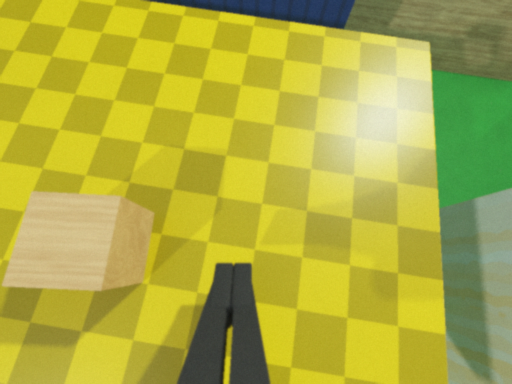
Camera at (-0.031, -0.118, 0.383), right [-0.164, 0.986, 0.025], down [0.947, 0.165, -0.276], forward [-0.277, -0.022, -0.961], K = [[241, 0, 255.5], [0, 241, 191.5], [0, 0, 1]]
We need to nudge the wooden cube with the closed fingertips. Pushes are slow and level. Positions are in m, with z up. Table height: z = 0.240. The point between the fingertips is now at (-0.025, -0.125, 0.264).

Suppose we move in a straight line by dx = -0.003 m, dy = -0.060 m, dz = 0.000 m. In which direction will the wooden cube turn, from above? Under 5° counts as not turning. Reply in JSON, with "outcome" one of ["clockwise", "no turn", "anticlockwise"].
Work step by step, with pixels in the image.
The push goes from (234, 272) to (111, 245).
In the image, it goes mostly left.
The center of mass is at (93, 242). Projected to the push's height, it's at (88, 241).
The push's line passes through the center of mass.
Pushing left, through the center of mass, slides it with almost no turn.
Answer: {"outcome": "no turn"}
